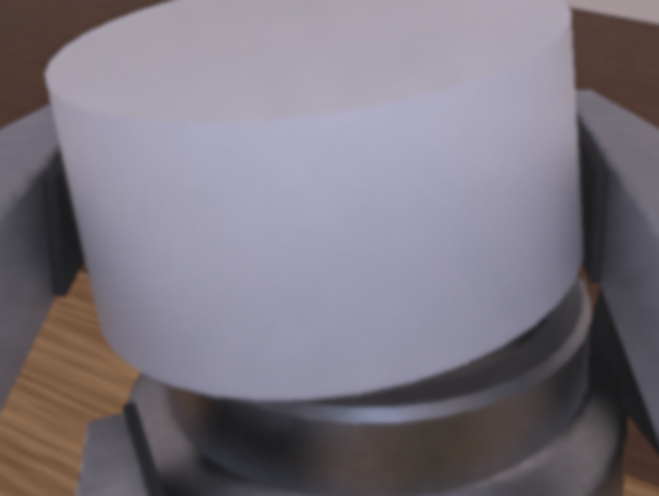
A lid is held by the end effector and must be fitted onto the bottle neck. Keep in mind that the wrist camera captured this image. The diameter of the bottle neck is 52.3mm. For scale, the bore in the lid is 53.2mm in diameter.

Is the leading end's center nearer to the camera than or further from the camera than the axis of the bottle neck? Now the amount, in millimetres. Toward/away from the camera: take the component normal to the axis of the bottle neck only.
nearer, 2.2 mm
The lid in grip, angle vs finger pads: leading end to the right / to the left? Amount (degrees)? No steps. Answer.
right, 6°
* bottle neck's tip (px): [380, 287]
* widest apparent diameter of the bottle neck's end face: 410 px
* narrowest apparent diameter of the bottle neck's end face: 204 px
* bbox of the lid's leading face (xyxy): [98, 163, 582, 402]
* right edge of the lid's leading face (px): [578, 229]
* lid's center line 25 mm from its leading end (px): [319, 60]
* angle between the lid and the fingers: 90°
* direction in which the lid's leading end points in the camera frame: [0.08, 0.95, 0.32]
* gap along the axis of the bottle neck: 5.3 mm
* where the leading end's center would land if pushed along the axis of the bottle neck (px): [346, 297]
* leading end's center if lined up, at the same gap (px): [380, 248]
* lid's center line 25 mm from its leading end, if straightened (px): [344, 58]
